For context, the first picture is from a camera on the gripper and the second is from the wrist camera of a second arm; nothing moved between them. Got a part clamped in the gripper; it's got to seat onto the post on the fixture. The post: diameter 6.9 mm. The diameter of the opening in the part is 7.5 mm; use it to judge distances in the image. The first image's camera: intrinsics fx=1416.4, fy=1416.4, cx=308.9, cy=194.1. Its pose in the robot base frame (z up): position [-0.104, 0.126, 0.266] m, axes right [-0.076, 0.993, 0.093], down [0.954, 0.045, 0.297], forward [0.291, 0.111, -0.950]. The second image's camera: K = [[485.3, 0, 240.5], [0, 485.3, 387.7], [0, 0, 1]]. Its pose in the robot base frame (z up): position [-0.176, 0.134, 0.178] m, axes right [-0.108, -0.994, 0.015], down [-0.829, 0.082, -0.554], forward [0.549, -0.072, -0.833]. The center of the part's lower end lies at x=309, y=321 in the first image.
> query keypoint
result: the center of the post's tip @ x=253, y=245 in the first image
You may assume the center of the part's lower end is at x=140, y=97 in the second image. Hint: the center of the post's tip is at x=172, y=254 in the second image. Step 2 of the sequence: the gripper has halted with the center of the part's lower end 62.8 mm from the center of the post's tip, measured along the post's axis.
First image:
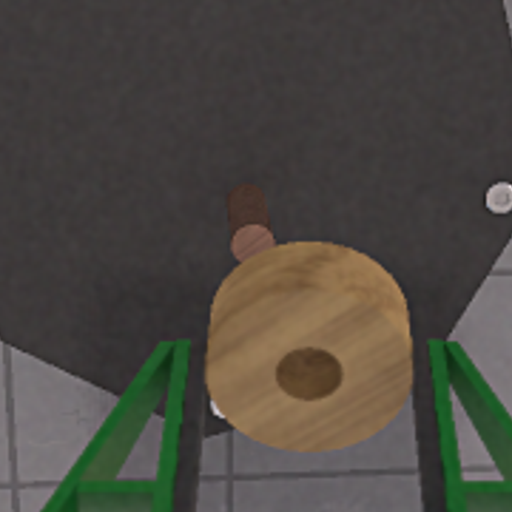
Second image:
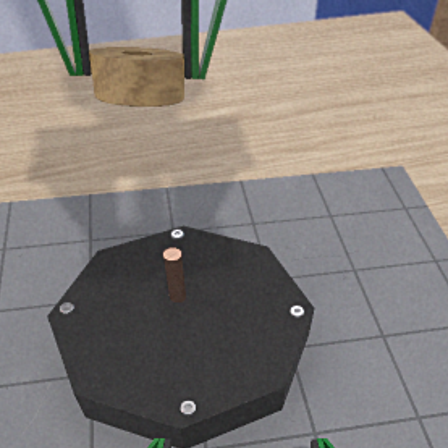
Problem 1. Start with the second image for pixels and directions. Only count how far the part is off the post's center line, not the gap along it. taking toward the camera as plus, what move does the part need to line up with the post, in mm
-13 mm
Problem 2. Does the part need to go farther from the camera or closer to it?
Farther from the camera, by 13 mm.
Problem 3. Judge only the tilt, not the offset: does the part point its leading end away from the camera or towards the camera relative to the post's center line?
towards
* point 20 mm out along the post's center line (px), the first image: x=260, y=290
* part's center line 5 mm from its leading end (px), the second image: x=138, y=74
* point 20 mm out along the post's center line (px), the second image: x=166, y=208
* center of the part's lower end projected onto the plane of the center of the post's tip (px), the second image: x=167, y=278
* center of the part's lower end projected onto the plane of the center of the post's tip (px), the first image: x=272, y=169
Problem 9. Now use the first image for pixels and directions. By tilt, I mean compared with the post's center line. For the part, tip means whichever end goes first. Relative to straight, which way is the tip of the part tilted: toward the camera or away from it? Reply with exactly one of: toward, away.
toward
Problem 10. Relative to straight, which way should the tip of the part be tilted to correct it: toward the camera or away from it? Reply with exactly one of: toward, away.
away
